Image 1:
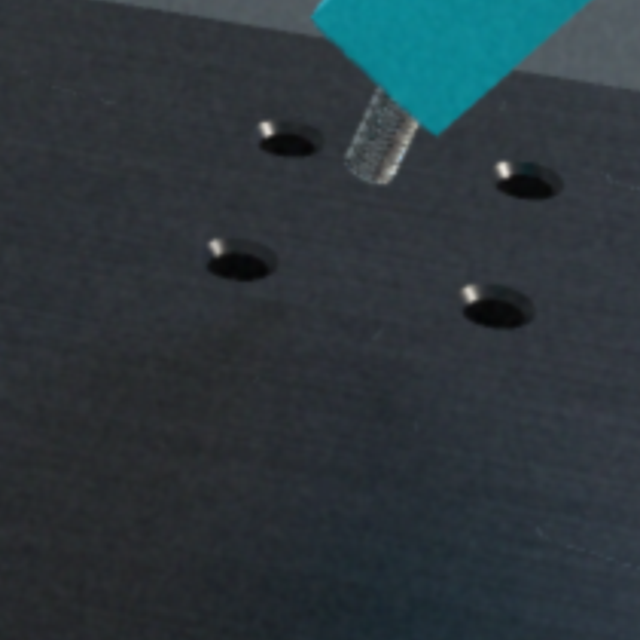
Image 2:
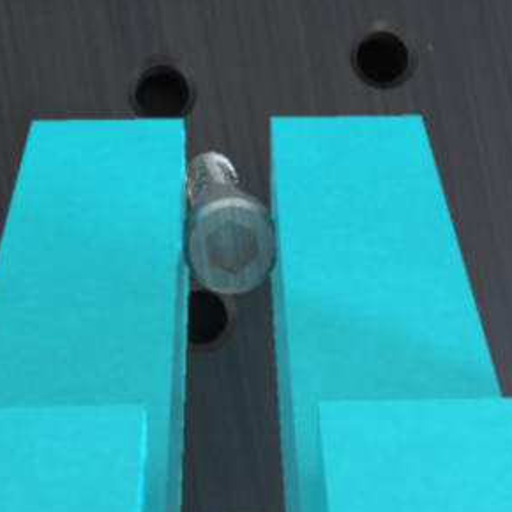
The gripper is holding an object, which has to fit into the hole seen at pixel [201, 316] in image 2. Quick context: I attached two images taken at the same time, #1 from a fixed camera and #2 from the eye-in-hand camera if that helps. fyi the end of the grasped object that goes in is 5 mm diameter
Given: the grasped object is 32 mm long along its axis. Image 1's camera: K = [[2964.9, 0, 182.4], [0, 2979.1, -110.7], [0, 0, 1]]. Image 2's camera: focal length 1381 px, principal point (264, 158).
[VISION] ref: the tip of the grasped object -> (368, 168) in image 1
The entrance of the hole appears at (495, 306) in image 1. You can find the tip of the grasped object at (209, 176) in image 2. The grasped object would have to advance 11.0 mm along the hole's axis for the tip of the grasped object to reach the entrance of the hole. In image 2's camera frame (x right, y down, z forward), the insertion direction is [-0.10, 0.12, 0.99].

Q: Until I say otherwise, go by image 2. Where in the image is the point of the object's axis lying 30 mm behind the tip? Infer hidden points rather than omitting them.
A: (230, 243)
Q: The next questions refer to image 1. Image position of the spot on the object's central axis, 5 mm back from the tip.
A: (387, 128)
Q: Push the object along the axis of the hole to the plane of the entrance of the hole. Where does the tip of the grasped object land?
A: (357, 266)
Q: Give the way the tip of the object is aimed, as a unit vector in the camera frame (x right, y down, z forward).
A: [-0.33, 0.81, 0.49]
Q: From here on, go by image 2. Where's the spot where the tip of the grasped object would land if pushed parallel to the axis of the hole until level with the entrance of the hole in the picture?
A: (202, 186)
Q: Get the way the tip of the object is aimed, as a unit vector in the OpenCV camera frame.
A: [-0.10, -0.17, 0.98]
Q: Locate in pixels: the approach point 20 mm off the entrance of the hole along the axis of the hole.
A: (213, 315)
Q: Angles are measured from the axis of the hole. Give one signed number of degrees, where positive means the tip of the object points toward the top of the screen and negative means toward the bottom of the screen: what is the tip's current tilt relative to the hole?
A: 16
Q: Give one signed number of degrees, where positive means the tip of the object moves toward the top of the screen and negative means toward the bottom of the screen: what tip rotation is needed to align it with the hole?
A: -16
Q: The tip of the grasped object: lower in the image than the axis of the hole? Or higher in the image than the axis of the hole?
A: Higher
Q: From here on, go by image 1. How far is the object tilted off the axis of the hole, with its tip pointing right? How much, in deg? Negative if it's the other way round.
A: -16
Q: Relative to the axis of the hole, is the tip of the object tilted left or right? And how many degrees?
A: Left, 16°
